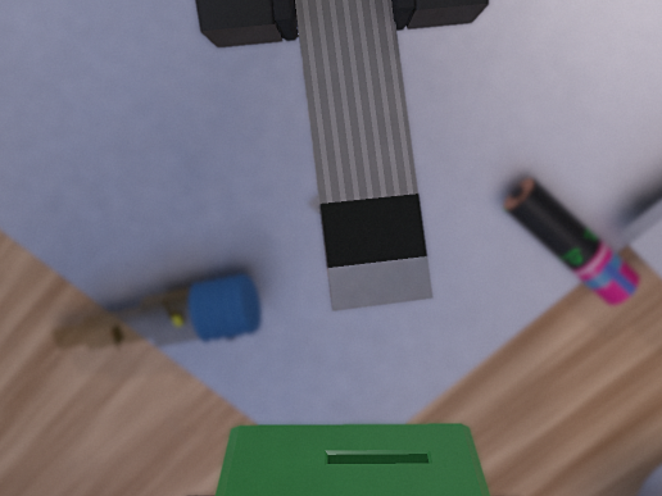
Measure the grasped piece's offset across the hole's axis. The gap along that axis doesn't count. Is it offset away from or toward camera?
Toward
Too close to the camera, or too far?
Too close.
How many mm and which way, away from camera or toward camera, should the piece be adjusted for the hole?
1.4 mm away from the camera.
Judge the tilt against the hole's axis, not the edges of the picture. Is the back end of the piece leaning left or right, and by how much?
Left, 8.5°
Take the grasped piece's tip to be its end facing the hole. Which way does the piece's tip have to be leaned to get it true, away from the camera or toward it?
Away
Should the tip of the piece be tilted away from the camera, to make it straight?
Yes
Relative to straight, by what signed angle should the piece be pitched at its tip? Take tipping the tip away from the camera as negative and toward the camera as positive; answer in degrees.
-22.1°
